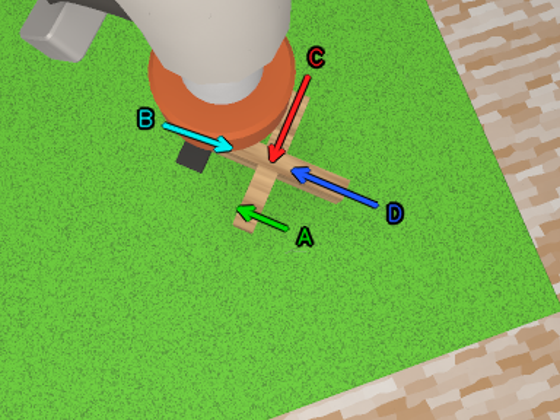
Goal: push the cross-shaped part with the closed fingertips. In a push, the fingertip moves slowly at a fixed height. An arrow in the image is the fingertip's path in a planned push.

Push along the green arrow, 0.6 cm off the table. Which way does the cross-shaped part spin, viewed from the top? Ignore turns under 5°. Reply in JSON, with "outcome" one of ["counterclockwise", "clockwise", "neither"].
{"outcome": "clockwise"}
